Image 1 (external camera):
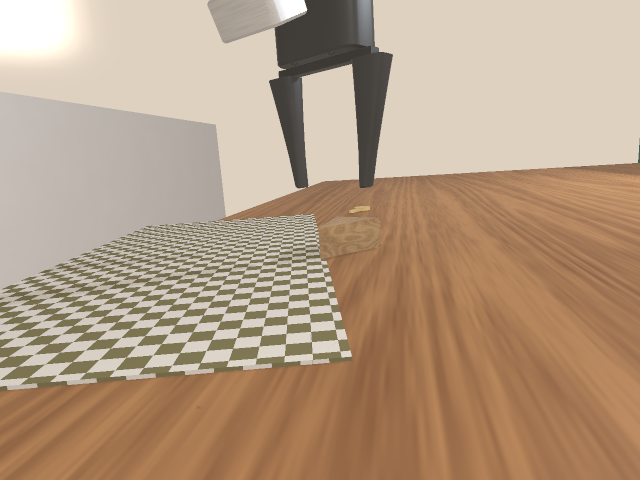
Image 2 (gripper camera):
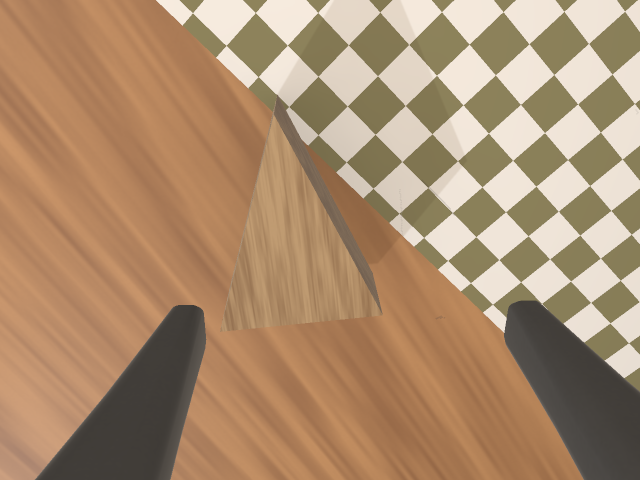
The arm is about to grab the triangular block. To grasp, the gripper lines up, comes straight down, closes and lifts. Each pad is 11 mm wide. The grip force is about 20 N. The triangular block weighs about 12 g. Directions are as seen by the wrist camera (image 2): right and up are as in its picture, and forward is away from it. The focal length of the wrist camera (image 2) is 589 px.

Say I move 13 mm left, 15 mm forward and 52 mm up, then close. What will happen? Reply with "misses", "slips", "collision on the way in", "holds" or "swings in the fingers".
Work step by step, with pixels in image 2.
Open fingertips: (156, 67) and (422, 66)
Their height above the table: 9 mm
Way in: clear.
Between the pads: nothing. They close 2 mm to the side of it.
Answer: misses

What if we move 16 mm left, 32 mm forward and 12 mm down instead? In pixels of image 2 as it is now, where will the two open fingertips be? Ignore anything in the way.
(165, 358) and (400, 354)

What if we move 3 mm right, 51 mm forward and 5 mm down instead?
(253, 315) and (458, 312)

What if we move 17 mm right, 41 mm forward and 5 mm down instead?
(304, 321) and (522, 318)
